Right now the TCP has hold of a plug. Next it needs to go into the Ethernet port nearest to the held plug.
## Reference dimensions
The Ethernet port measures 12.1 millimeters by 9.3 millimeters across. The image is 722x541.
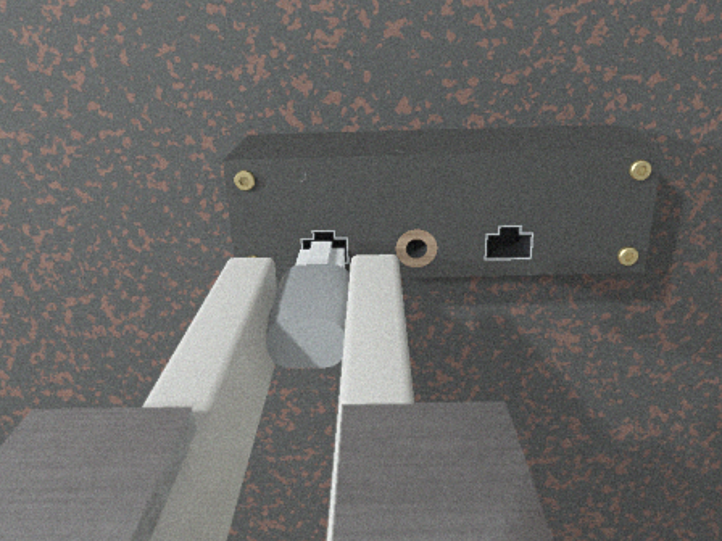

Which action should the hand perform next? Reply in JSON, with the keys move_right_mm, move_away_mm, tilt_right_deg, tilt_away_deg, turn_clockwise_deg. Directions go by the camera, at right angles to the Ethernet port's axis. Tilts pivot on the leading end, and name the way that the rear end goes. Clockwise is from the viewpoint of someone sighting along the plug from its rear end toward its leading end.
{"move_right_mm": 0.1, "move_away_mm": 0.0, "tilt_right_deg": 0, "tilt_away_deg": 0, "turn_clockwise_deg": 0}
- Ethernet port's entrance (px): (324, 250)
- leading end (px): (322, 260)
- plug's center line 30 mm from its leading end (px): (311, 319)
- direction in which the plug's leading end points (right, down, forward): [0.01, -0.33, 0.94]
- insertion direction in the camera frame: [0.01, -0.33, 0.94]
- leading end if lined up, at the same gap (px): (323, 260)
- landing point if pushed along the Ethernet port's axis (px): (324, 250)
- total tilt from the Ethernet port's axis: 0°
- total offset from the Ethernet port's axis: 0.1 mm
